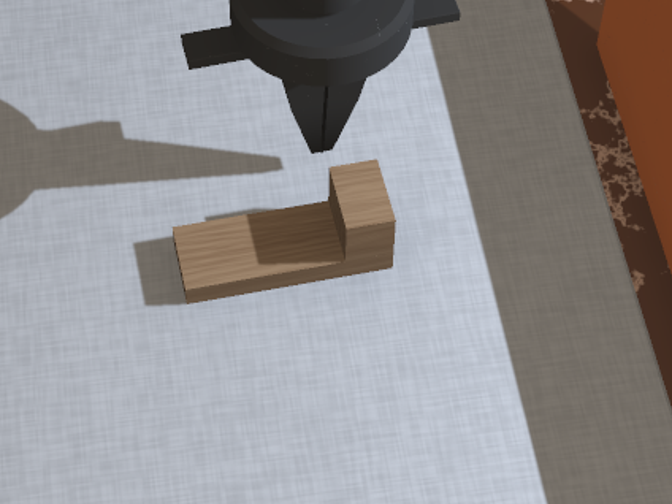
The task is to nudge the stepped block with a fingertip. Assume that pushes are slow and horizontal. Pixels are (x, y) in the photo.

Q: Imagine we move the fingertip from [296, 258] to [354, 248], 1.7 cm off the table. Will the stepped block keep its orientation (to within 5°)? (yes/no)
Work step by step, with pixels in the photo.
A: In the photo, it goes mostly right.
The center of mass is at [308, 235]. Projected to the push's height, it's at [308, 229].
The push's line passes below the center of mass.
Pushing right, below the center of mass, turns it counterclockwise.
Answer: no
